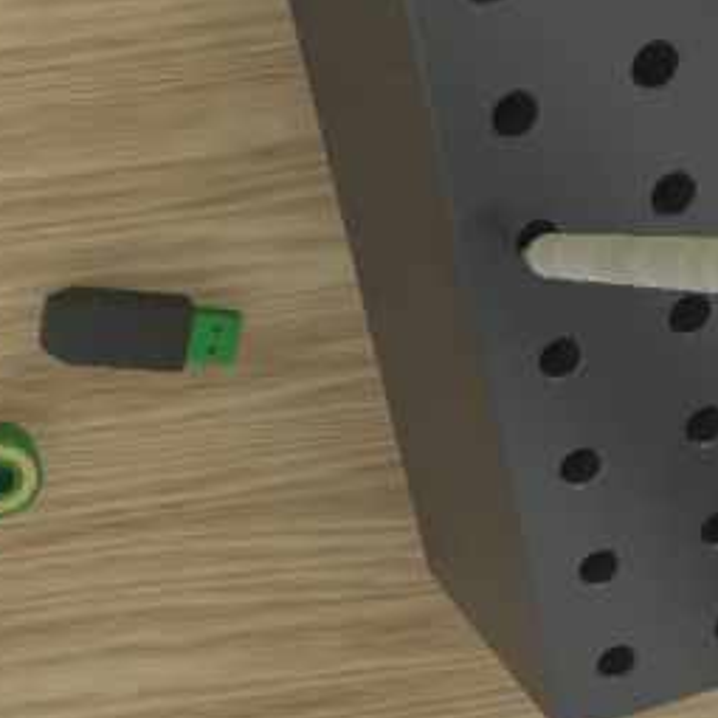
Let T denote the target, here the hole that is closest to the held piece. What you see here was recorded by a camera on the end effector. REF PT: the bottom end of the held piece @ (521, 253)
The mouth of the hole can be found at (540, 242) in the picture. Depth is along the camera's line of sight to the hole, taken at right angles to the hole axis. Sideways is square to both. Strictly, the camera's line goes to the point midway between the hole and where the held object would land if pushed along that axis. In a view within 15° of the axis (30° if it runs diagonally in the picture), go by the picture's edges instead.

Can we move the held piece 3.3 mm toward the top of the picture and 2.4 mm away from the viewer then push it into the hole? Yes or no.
No. Tilt the held piece's rear end 12.6° toward the bottom of the picture and 11.3° away from the viewer, pivoting on its leading end. Then make that move, and slide it straight in.
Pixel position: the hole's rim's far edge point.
(557, 251)
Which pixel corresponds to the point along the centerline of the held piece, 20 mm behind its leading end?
(584, 257)
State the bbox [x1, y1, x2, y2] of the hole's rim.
[518, 220, 562, 262]
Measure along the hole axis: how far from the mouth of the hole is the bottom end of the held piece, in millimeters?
1.1 mm
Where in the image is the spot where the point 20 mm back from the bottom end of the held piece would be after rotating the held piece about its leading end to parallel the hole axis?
(589, 293)
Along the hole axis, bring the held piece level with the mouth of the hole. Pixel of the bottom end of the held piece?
(517, 251)
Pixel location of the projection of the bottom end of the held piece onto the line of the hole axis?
(543, 243)
